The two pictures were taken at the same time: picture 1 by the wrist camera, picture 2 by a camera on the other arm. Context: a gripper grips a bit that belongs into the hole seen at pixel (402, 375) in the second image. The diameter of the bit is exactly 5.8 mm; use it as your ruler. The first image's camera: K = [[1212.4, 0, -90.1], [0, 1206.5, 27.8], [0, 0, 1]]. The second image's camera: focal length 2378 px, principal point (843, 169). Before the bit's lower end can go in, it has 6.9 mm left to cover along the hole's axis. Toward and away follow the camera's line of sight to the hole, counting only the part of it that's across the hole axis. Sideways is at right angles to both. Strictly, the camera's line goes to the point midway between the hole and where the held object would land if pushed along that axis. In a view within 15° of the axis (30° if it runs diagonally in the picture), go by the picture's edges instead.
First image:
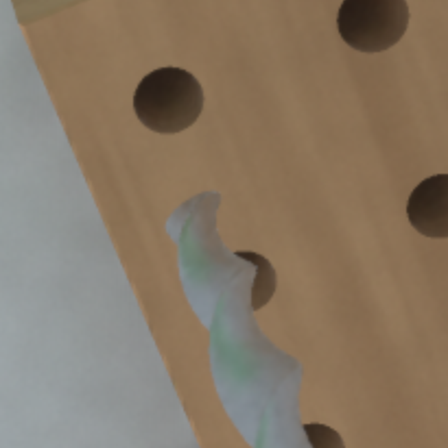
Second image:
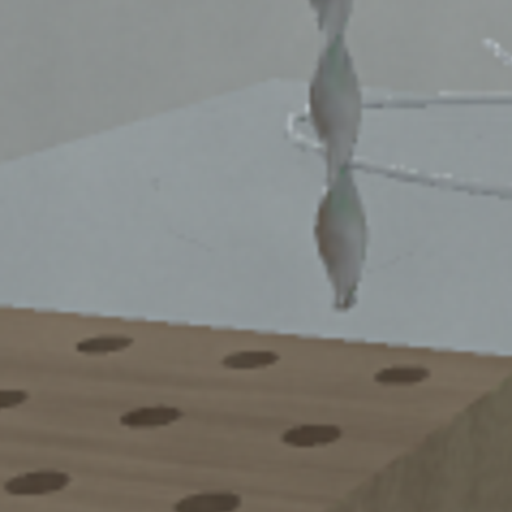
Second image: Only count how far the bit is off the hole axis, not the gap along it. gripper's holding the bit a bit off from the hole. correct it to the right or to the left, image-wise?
to the right
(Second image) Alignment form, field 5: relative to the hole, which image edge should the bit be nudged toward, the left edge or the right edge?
Right edge
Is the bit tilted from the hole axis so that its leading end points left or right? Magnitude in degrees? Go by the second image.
1 deg left
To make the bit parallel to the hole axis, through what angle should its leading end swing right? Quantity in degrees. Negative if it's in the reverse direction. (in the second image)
1
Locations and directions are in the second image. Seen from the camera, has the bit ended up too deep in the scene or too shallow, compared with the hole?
Too deep
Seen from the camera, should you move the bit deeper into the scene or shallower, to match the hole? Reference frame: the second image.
Shallower
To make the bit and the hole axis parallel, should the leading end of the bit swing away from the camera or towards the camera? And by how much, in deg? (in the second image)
3 deg away
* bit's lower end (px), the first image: (193, 212)
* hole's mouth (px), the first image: (168, 100)
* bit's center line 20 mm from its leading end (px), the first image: (237, 322)
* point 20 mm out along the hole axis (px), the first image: (218, 174)
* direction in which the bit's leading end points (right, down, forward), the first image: [0.07, -0.25, 0.97]
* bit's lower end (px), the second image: (344, 304)
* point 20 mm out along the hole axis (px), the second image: (391, 201)
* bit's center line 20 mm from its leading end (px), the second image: (336, 128)
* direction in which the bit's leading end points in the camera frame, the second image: [0.00, 0.98, 0.19]
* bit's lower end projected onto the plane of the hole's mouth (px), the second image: (348, 362)
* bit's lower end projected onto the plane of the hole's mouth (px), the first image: (177, 185)
